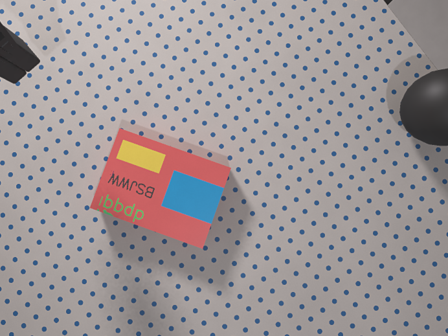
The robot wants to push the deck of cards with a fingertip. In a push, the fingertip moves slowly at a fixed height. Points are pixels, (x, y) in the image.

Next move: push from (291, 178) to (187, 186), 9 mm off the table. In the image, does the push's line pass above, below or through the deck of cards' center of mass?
Through it

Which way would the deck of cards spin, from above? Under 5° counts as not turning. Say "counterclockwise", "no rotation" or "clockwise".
no rotation
